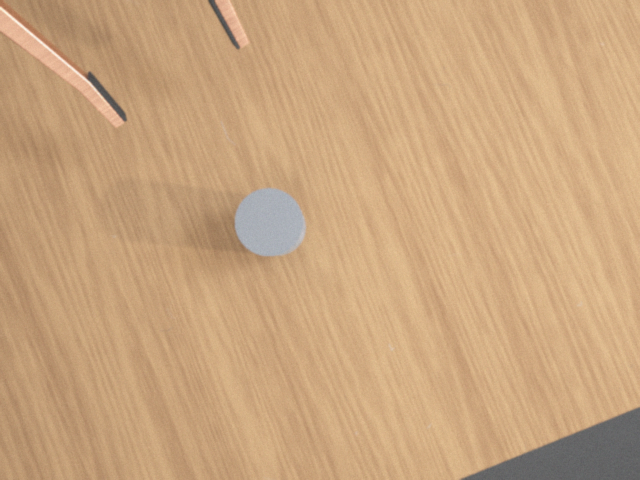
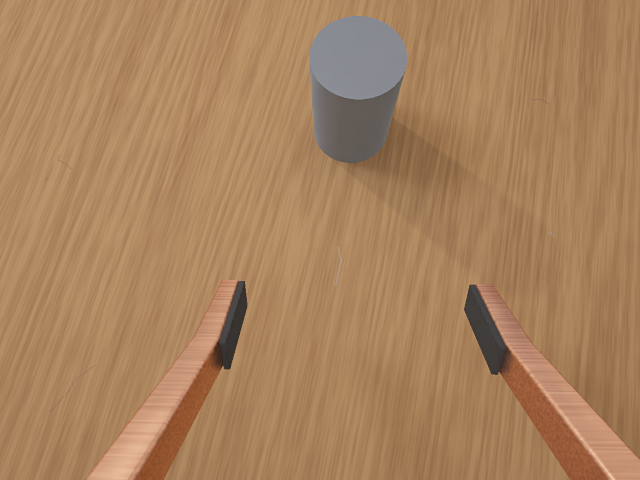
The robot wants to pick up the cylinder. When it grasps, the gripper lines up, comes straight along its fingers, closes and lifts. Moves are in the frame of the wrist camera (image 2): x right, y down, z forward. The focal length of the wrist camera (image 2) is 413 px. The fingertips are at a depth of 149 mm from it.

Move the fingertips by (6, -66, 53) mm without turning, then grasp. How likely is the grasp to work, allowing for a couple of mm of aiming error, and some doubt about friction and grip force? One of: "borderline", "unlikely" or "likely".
unlikely
